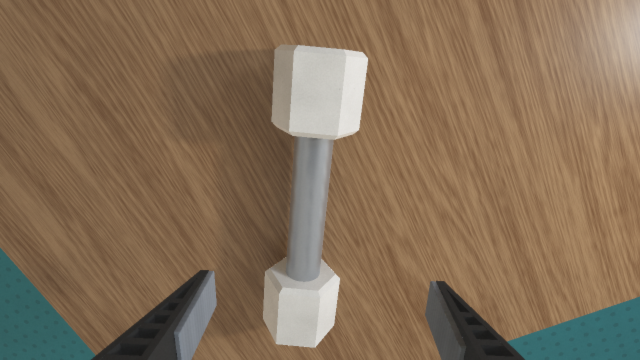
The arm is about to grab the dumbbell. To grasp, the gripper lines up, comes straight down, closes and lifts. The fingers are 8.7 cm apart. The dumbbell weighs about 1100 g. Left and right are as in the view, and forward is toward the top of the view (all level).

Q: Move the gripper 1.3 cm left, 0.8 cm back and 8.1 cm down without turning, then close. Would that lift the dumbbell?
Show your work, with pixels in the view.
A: Open fingertips: [236, 219] and [371, 224]
Their height above the table: 3.1 cm
Way in: clear.
The fingers overlap it by 0.4 cm from their tips.
They meet a corner or a slope.
That's too steep for friction to hold.
Answer: No

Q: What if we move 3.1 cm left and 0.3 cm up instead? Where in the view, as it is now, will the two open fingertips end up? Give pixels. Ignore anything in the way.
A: [139, 290] and [352, 300]

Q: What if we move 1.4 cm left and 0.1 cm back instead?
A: [183, 288] and [393, 298]

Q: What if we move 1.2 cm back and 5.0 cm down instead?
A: [245, 250] and [401, 257]

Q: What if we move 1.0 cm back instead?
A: [218, 307] and [424, 317]

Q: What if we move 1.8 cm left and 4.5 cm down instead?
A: [209, 235] and [371, 242]

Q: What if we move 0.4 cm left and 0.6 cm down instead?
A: [211, 278] and [414, 288]

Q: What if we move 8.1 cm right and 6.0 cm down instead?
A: [390, 225] and [544, 231]

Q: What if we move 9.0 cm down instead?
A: [258, 202] and [391, 208]
